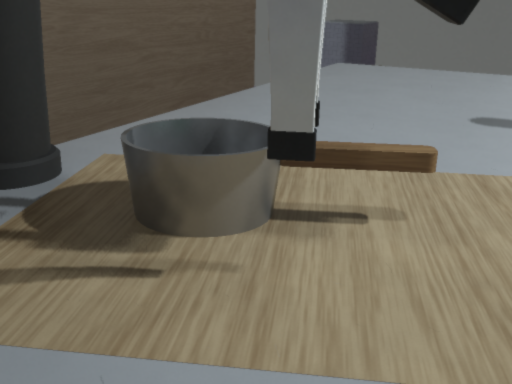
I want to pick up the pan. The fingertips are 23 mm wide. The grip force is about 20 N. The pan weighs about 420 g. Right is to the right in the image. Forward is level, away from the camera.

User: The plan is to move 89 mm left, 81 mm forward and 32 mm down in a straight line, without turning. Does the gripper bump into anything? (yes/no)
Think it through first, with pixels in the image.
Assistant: Path of the gripper's tip: (296, 139) to (170, 151)
Height above the table: 70 mm to 39 mm
After 60 mm, a finger hits the pan at (200, 155).
Answer: yes
